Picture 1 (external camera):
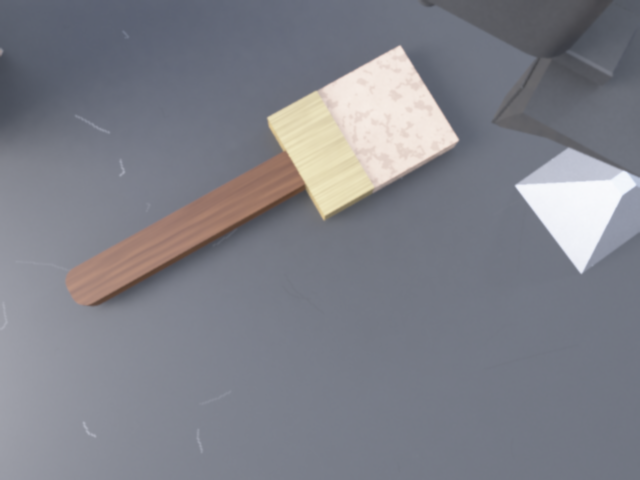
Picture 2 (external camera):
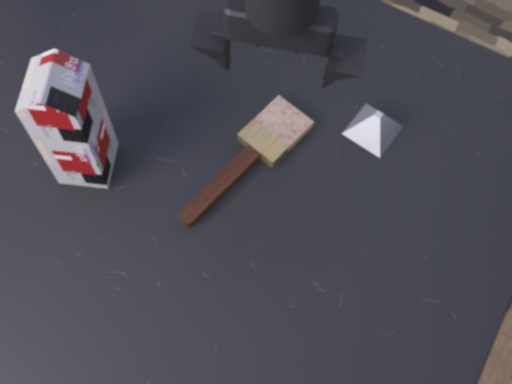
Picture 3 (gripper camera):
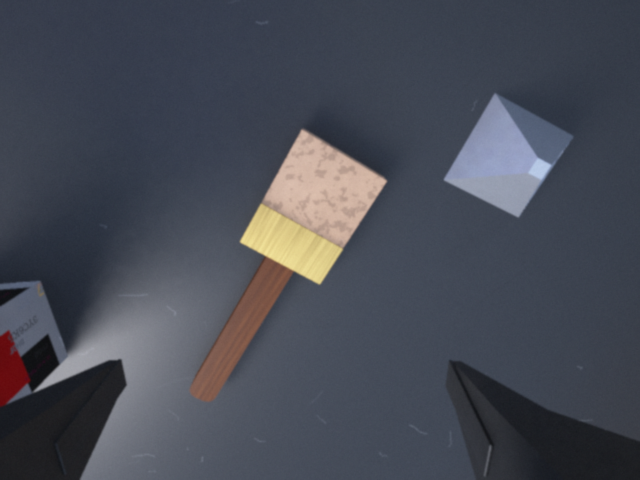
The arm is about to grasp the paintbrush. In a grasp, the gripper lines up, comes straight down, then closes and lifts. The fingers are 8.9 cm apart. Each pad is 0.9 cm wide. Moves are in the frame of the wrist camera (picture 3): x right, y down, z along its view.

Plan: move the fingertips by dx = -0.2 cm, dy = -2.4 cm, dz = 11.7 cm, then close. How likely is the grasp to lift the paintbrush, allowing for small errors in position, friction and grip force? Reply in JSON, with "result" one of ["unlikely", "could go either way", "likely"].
{"result": "could go either way"}
